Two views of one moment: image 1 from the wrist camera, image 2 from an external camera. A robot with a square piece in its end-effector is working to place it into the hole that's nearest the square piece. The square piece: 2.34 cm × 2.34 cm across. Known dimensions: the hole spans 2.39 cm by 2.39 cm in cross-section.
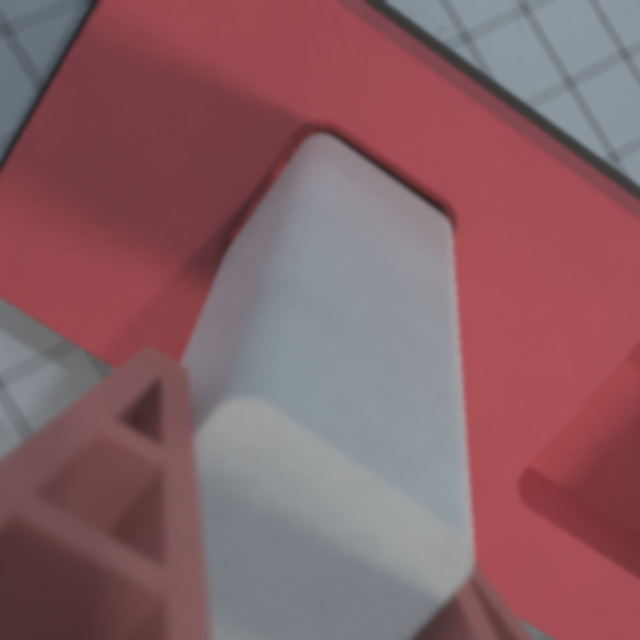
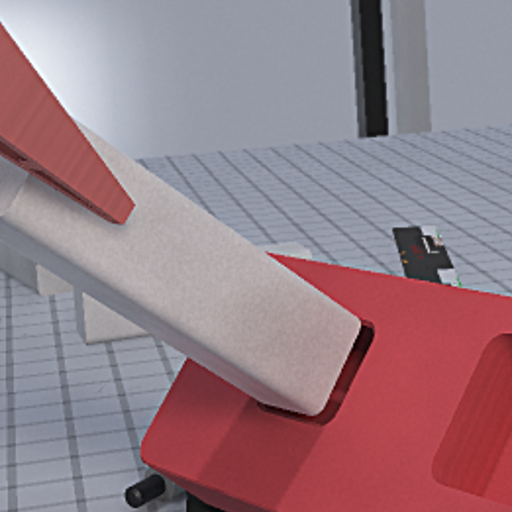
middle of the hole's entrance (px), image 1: (333, 242)
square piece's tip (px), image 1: (335, 249)
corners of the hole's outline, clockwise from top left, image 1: (313, 116), (459, 218), (352, 356), (211, 265)
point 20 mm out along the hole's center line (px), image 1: (339, 292)
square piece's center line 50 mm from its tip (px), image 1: (308, 398)
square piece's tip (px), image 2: (308, 360)
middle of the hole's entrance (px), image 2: (315, 365)
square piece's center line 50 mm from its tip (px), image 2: (142, 250)
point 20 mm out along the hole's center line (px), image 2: (259, 322)
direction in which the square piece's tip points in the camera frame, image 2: [0.64, 0.53, 0.55]
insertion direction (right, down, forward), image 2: [0.56, 0.57, 0.60]
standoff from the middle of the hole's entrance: 3 mm
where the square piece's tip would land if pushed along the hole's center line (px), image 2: (315, 365)
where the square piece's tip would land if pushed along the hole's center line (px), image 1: (334, 243)
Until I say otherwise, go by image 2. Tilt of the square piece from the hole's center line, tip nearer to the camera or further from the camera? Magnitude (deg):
nearer, 3.9°
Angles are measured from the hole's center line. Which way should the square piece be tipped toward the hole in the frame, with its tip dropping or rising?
dropping
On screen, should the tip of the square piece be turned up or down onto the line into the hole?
down
